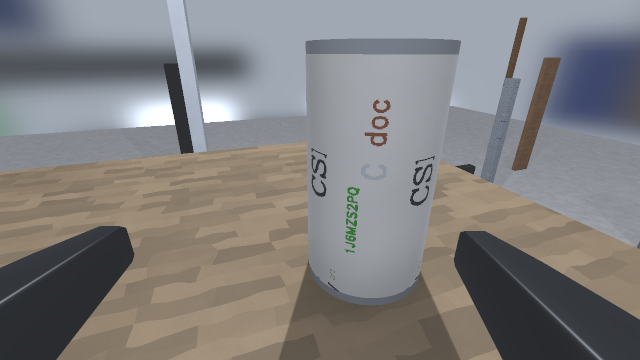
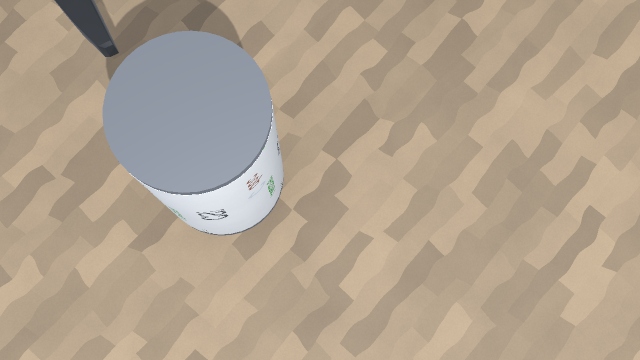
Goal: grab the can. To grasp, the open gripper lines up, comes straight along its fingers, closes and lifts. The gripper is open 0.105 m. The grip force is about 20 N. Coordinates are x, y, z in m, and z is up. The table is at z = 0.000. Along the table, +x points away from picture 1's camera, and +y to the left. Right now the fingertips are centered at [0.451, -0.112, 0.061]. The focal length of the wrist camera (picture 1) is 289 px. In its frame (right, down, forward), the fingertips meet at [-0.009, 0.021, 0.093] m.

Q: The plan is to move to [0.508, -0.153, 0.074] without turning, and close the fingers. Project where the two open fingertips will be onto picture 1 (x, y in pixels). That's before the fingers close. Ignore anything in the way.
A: [279, 149] and [496, 151]

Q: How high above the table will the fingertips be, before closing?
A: 0.074 m

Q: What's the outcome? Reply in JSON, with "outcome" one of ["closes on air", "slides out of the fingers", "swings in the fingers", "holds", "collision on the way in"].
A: {"outcome": "holds"}

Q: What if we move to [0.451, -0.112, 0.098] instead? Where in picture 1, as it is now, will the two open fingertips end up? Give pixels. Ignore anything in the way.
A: [95, 127] and [483, 130]

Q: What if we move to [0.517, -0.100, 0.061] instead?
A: [182, 167] and [379, 170]

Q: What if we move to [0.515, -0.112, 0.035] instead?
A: [210, 212] and [398, 214]
